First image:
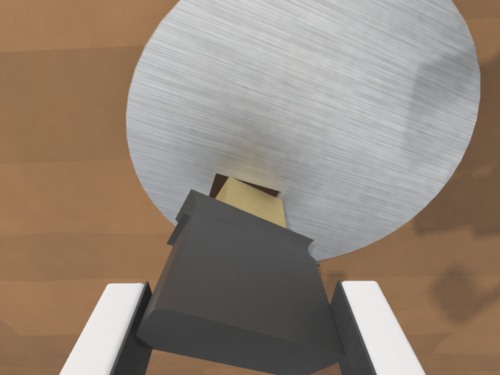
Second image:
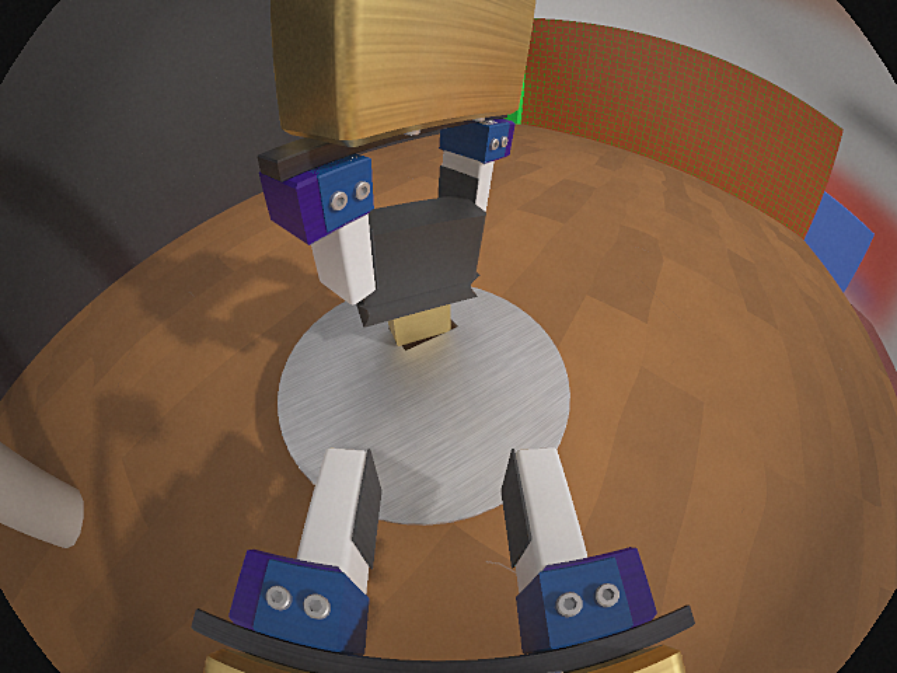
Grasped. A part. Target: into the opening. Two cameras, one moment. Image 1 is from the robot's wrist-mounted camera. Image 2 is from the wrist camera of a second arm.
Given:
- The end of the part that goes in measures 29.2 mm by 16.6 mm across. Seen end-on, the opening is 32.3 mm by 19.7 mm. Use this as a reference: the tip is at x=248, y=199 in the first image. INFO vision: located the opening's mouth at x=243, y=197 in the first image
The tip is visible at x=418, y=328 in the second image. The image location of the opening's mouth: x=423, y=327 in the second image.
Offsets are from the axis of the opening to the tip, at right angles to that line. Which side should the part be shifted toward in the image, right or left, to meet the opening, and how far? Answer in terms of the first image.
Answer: Left, 2.5 mm
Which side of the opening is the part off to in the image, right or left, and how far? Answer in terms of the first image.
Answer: Right, 2.5 mm
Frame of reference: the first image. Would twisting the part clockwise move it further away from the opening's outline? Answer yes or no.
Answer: Yes
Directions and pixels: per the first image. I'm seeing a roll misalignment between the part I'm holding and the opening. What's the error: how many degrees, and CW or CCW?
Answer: 10° CW
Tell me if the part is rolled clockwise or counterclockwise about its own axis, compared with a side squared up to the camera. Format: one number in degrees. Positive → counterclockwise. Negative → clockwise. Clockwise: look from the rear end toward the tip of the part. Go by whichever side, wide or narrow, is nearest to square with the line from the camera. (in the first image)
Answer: -27
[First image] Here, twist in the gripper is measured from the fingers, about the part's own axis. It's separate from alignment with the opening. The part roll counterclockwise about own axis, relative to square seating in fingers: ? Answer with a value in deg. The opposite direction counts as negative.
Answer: -28
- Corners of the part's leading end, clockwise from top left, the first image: x=229, y=176, x=280, y=199, x=263, y=219, x=215, y=199
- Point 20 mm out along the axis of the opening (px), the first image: x=241, y=228
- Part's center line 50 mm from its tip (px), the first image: x=244, y=297
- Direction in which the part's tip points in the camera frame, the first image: [0.02, -0.62, 0.79]
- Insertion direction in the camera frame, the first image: [0.02, -0.62, 0.79]
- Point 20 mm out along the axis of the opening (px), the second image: x=421, y=298
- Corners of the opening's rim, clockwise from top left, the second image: x=388, y=328, x=438, y=306, x=458, y=326, x=405, y=351
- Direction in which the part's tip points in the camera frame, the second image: [-0.01, 0.70, 0.71]
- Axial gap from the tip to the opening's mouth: 0.2 mm
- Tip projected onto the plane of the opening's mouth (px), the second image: x=418, y=329
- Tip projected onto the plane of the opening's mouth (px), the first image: x=248, y=199
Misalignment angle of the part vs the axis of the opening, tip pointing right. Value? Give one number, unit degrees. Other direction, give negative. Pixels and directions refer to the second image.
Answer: 0
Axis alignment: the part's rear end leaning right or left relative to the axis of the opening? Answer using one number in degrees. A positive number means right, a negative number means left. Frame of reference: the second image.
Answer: 0
